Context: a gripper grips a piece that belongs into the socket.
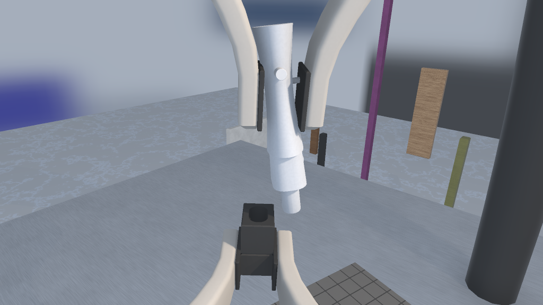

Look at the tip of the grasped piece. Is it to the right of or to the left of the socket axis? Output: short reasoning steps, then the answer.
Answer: Leading end at (291,206), socket at (258,213)
Gap along the axis ≈ 3.6 mm
Pushed straight in, it lands at (290,214)
Its miss has a component of 32.1 px right
Scale that way ≈ 2.54 px/mm
Offset = 32.1 / 2.54 = 12.6 mm
Answer: right
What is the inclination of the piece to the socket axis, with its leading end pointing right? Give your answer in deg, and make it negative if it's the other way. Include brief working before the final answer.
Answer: Leading end at (291,206)
50 mm back along its center line: (277,78)
If it were straight, that would be at (300,77)
The difference has a component of 23.1 px left
At about 2.96 px/mm, that's 23.1 / 2.96 = 7.8 mm
Its back end leans asin(7.8 / 50) = 9° that way, so its leading end points right
Answer: +9
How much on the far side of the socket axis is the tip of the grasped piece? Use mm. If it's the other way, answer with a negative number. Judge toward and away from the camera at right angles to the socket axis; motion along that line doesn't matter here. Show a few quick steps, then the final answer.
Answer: Leading end at (291,206), socket at (258,213)
Gap along the axis ≈ 3.6 mm
Pushed straight in, it lands at (290,214)
Its miss has a component of 1.2 px to the far side
Scale that way ≈ 1.35 px/mm
Offset = 1.2 / 1.35 = 0.9 mm
Answer: +0.9
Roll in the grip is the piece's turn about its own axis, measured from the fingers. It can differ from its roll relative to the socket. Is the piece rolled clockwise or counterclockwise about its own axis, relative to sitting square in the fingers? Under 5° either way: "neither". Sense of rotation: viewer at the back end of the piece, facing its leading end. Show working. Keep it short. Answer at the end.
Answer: Across its leading end, its midline runs from (282,207) to (299,205)
Square in the fingers, that would run from (282,207) to (299,205)
So it's rolled about 0°
Answer: neither
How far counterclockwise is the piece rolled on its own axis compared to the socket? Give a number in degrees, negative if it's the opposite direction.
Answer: +5
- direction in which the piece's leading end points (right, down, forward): [0.11, 0.93, 0.36]
